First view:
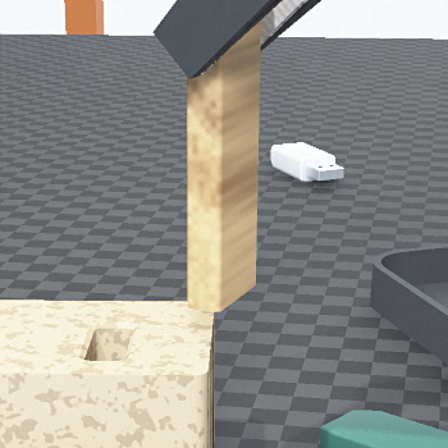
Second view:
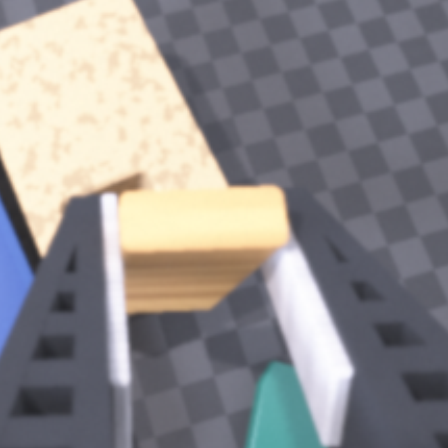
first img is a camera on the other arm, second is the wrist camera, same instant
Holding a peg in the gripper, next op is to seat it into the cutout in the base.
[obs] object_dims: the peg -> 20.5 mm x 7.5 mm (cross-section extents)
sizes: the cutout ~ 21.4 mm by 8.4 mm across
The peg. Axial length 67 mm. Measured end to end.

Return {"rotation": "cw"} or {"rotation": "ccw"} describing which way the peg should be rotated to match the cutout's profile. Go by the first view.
{"rotation": "ccw"}
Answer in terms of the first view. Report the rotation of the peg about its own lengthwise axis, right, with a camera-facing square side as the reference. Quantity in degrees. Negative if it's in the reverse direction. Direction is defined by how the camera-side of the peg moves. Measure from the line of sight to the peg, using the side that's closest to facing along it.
-23
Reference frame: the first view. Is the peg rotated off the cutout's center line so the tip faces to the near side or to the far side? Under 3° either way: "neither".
neither
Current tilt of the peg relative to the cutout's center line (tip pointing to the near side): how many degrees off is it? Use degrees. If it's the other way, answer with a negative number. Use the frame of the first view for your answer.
0
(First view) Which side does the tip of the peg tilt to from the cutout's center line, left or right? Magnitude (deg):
0°
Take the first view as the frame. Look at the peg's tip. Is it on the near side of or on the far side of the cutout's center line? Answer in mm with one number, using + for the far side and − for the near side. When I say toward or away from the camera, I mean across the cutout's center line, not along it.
-1
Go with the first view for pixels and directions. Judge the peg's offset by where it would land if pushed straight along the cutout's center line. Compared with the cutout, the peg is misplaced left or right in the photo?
Right
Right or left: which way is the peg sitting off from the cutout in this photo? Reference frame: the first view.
right
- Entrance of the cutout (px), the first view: (108,340)
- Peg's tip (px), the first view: (222,295)
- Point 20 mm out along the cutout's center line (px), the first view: (105,249)
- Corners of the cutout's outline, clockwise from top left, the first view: (95,323), (132,324), (123,359), (82,358)
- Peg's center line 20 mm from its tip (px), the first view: (223,200)
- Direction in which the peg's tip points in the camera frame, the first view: [0.02, 0.89, 0.45]
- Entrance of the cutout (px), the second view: (110,202)
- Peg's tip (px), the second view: (163,292)
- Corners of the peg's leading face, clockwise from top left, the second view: (113,275), (210,272), (214,309), (114,312)
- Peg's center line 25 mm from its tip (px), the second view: (173,272)
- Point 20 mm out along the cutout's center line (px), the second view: (111,178)
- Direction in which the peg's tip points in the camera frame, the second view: [0.00, 0.38, 0.93]
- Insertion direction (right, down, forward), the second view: [0.00, 0.38, 0.93]
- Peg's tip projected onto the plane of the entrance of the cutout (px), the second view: (160,298)
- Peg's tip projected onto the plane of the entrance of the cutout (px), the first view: (222,340)
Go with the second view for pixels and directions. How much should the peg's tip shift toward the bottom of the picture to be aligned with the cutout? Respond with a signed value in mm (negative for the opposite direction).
-22
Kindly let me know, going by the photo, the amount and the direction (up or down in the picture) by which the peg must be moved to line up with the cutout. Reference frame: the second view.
Up, 22 mm
